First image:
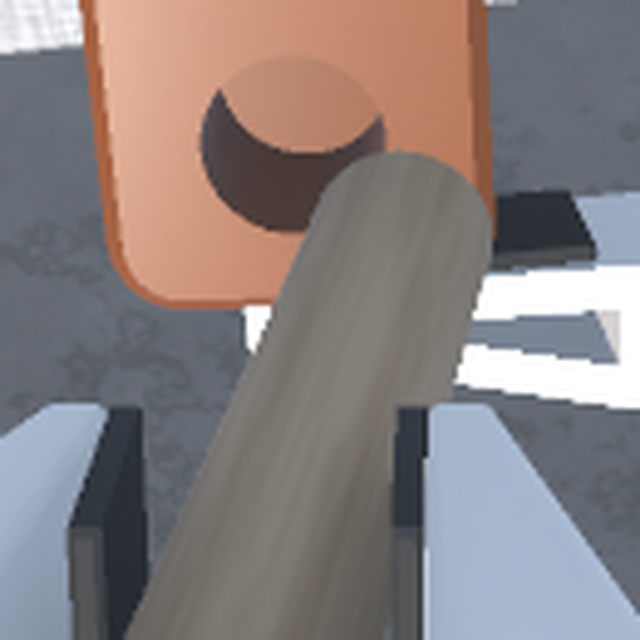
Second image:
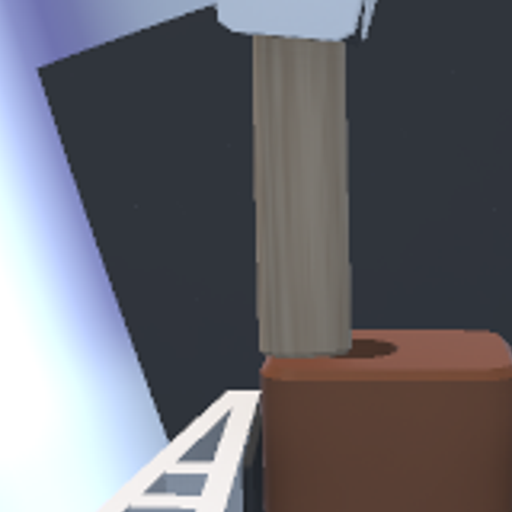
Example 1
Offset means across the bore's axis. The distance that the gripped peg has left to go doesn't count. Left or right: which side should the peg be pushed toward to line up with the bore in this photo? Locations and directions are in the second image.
right
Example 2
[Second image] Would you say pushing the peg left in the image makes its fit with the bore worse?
Yes
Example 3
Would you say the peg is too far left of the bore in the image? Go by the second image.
Yes
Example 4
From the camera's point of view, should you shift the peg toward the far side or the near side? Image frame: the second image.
The far side
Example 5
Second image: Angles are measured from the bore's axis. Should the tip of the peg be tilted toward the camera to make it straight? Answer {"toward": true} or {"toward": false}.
{"toward": false}
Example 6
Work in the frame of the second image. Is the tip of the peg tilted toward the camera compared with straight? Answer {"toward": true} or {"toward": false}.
{"toward": true}
